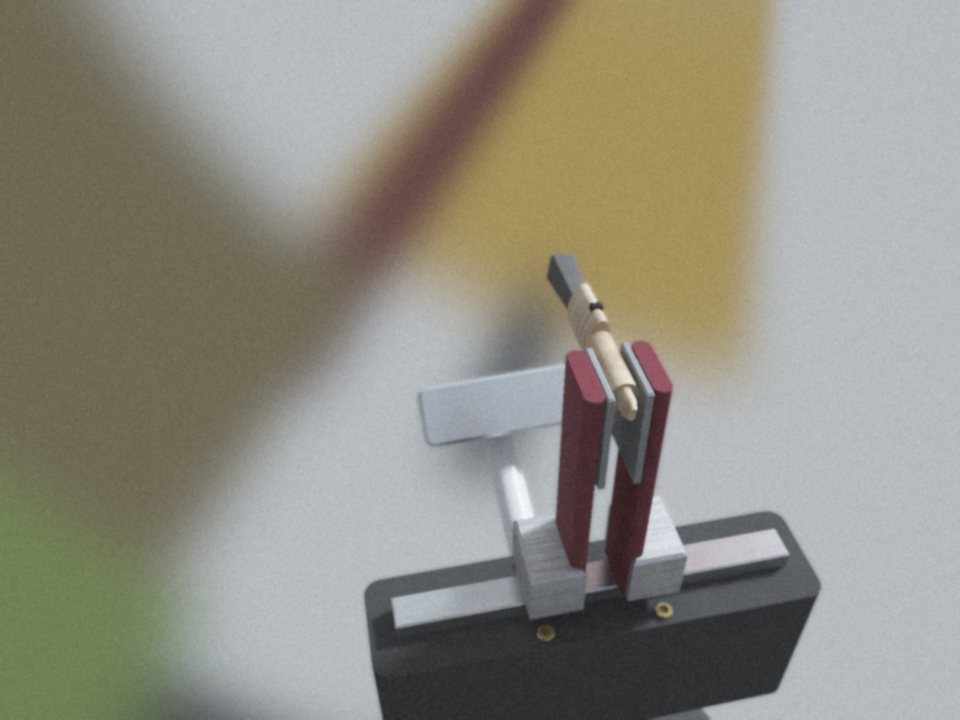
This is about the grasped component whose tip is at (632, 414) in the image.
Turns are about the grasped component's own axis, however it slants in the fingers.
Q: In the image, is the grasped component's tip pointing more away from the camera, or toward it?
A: Toward
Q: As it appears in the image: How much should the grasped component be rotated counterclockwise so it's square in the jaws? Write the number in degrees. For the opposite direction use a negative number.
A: 8.8
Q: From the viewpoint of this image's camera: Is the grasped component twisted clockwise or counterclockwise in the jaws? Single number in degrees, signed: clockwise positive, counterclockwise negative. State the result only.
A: 8.8
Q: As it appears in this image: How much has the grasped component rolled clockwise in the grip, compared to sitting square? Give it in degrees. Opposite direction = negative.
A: 8.8
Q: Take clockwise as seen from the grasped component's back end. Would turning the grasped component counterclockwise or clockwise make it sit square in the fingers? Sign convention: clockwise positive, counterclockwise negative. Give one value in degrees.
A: 8.8
